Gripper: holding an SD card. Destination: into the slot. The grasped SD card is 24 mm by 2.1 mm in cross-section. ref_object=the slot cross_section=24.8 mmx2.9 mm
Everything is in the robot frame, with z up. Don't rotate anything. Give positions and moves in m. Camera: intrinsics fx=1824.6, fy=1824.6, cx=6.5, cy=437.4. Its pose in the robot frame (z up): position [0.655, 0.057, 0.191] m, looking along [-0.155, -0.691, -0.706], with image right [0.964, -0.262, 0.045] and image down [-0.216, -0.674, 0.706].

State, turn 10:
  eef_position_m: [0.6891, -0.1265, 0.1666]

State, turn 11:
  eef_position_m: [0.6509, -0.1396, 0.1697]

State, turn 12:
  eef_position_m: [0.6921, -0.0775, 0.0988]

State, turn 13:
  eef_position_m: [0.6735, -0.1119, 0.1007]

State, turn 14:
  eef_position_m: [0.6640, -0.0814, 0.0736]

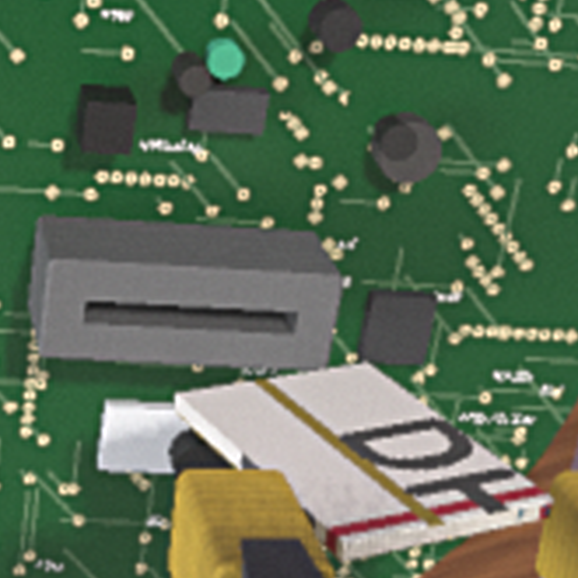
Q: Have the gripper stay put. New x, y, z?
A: [0.6640, -0.0814, 0.0736]
